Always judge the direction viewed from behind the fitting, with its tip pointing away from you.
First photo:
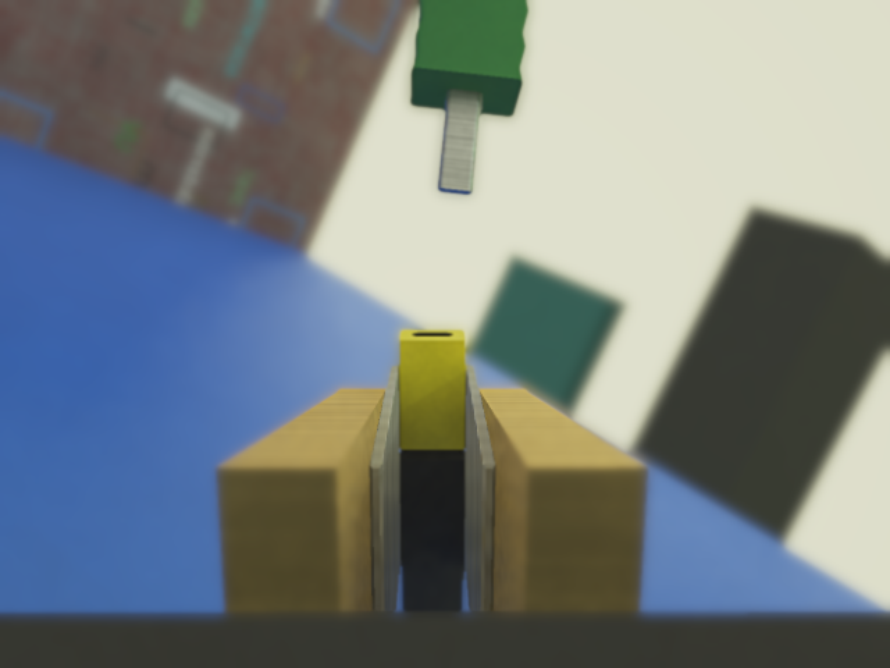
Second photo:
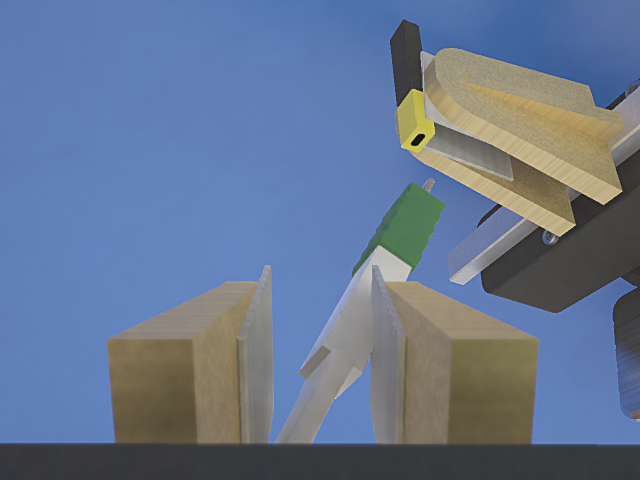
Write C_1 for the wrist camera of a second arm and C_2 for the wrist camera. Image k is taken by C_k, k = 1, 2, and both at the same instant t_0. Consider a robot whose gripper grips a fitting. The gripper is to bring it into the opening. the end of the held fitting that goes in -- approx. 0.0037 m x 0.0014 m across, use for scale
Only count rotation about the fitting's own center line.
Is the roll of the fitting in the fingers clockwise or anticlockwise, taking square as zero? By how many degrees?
27° clockwise
